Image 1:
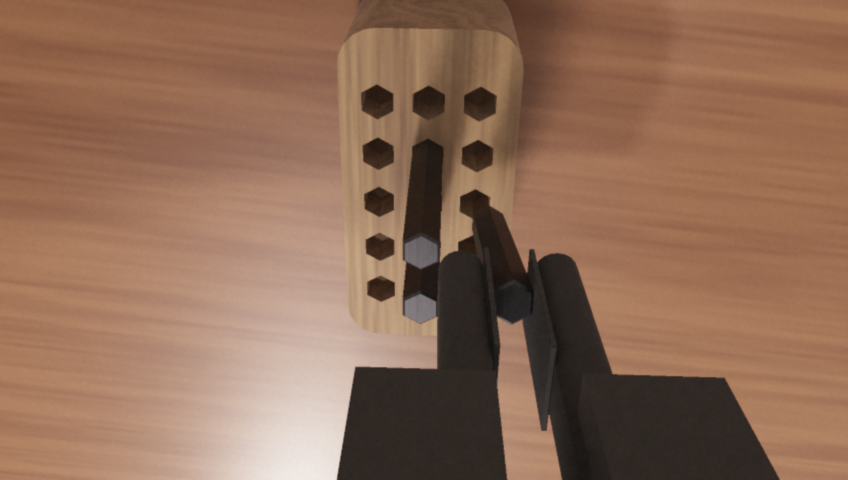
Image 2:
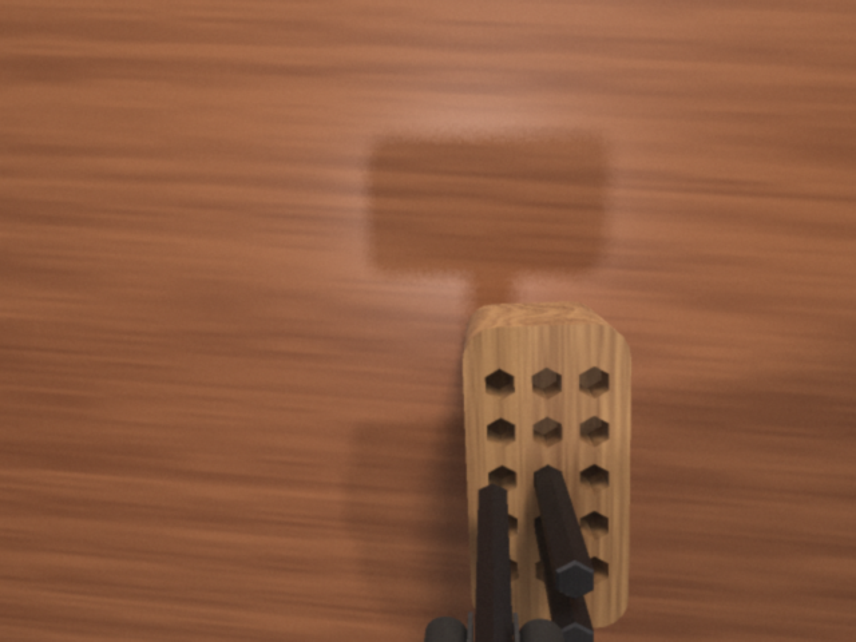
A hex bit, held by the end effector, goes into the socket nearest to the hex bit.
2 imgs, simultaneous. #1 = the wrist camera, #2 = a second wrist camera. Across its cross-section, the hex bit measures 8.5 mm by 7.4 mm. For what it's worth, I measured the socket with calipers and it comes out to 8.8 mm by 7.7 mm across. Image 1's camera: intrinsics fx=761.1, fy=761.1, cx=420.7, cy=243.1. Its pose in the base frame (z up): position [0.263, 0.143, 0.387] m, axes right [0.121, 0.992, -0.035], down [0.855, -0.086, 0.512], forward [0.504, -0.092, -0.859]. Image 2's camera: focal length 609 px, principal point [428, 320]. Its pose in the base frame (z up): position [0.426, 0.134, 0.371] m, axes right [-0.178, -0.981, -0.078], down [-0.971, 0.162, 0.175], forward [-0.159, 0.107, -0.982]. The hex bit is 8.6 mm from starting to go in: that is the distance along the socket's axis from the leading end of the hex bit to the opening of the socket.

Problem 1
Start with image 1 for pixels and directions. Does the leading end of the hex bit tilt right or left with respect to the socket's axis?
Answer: Left
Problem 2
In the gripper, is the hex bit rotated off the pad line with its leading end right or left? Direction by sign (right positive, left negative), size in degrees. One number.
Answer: -1
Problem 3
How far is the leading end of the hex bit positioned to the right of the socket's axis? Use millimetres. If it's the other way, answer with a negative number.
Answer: +2.8
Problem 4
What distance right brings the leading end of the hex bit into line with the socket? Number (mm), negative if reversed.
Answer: -2.8
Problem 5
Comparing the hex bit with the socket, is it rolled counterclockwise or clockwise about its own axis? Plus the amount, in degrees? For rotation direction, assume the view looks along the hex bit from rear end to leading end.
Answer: 0°
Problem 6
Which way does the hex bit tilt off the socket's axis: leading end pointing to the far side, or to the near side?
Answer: Far side
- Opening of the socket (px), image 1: [474, 204]
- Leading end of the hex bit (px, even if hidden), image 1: [487, 221]
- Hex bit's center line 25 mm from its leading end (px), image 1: [496, 251]
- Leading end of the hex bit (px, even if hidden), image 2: [492, 495]
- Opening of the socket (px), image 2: [502, 480]
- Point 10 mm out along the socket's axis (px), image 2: [504, 497]
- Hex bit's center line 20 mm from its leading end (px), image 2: [493, 554]
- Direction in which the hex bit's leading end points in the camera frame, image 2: [0.09, -0.41, 0.91]
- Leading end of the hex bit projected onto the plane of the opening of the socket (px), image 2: [492, 480]
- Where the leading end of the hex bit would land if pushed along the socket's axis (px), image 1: [485, 204]
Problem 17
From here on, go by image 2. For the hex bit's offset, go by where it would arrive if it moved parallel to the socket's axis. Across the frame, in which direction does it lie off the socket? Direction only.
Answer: left
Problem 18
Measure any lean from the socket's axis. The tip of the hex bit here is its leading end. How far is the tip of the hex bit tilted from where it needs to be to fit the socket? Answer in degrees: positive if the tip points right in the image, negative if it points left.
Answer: +2°
